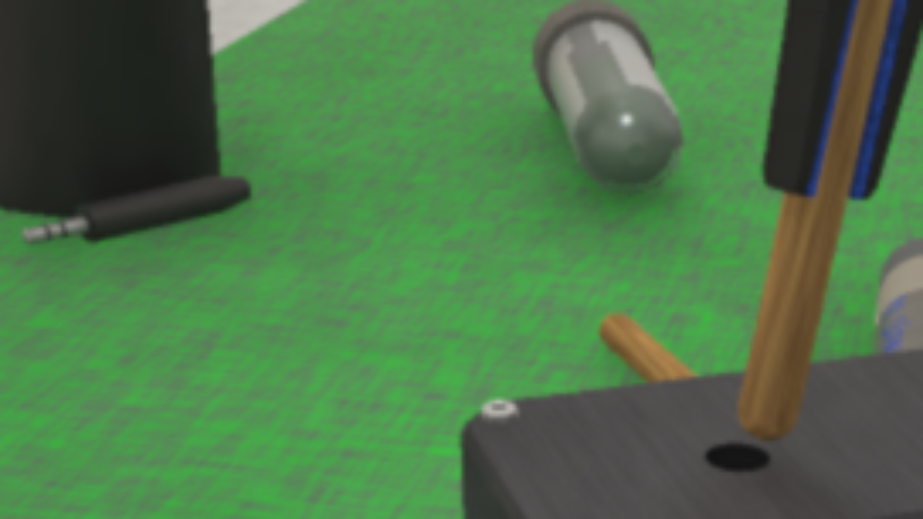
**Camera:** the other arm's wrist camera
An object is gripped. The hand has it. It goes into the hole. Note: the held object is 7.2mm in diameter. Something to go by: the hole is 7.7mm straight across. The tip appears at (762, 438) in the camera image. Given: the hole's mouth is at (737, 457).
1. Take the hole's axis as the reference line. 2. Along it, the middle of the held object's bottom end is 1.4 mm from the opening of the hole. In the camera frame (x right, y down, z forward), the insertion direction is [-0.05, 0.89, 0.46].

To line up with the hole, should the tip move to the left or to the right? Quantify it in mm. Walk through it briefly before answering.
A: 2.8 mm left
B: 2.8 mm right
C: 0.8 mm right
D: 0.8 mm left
Tip at (762, 438), hole at (737, 457)
Gap along the axis ≈ 1.4 mm
Pushed straight in, it lands at (761, 449)
Its miss has a component of 23.8 px to the right
Scale that way ≈ 8.52 px/mm
Offset = 23.8 / 8.52 = 2.8 mm
So: A
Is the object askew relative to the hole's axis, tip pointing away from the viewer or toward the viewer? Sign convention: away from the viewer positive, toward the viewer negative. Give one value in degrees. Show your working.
If it were straight, the object would be seen about 64° from end-on
It's seen about 76° from end-on
Its back end leans 76 - 64 = 12° away from the viewer, so its tip points toward the viewer
So: -12
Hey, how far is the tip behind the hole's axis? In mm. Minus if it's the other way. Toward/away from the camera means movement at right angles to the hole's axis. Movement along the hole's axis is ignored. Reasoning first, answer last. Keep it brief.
Tip at (762, 438), hole at (737, 457)
Gap along the axis ≈ 1.4 mm
Pushed straight in, it lands at (761, 449)
Its miss has a component of 9.7 px away from the viewer
Scale that way ≈ 3.74 px/mm
Offset = 9.7 / 3.74 = 2.6 mm
So: 2.6
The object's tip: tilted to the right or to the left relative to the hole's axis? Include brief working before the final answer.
Tip at (762, 438)
50 mm back along its center line: (856, 9)
If it were straight, that would be at (785, 11)
The difference has a component of 73.1 px to the right
At about 9.27 px/mm, that's 73.1 / 9.27 = 7.9 mm
Its back end leans asin(7.9 / 50) = 9° that way, so its tip points to the left
So: Left
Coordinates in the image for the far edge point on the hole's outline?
(738, 443)
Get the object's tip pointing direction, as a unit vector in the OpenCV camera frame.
[-0.21, 0.94, 0.28]
